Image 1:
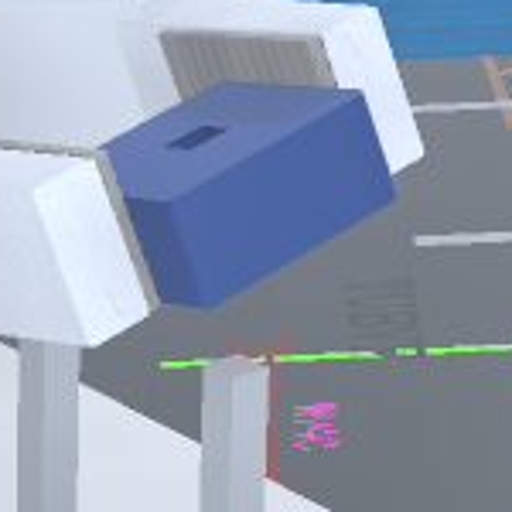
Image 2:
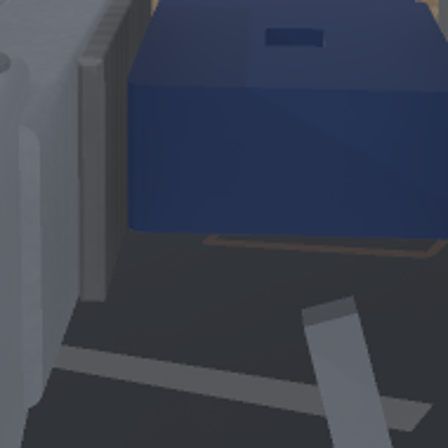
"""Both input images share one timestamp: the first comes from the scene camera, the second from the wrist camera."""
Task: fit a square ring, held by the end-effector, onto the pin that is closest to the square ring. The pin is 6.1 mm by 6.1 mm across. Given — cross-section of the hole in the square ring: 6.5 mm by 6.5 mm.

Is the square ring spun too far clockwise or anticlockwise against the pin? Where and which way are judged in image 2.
clockwise
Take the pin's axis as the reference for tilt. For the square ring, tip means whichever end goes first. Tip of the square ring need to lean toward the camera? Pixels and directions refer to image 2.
Yes
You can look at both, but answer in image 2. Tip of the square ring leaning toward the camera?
No
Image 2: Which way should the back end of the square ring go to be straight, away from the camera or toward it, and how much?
Away from the camera, 14 degrees.
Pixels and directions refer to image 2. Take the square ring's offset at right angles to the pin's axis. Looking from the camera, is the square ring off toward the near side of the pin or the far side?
Near side
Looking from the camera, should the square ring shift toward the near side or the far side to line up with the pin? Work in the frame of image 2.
Far side
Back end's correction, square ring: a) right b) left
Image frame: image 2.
b
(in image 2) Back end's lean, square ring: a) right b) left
a
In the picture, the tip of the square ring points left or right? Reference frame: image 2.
left
